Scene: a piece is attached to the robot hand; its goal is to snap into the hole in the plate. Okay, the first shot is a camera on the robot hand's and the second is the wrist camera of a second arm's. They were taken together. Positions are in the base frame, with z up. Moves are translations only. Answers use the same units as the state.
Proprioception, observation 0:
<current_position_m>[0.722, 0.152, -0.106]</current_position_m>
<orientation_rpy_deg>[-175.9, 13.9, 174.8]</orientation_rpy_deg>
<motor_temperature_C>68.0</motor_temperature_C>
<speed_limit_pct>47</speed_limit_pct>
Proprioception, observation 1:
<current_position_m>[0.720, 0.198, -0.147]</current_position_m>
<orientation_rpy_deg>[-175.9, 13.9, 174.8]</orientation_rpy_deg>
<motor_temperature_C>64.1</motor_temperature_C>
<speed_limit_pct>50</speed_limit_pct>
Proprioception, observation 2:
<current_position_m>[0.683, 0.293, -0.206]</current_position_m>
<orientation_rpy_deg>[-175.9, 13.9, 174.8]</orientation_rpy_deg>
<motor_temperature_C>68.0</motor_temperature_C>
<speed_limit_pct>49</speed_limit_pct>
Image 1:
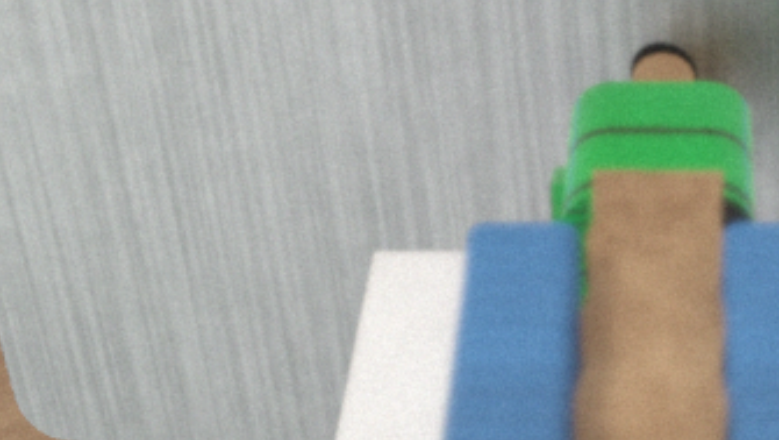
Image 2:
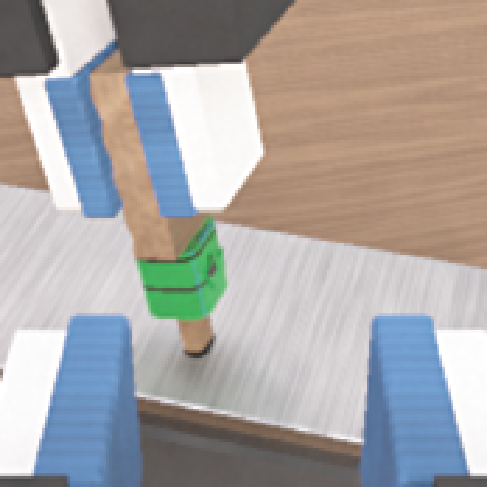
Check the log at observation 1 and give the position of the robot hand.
[0.720, 0.198, -0.147]
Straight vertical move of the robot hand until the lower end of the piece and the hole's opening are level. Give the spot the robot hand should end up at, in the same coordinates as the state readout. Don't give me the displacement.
[0.683, 0.293, -0.207]
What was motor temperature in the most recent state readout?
68.0 C
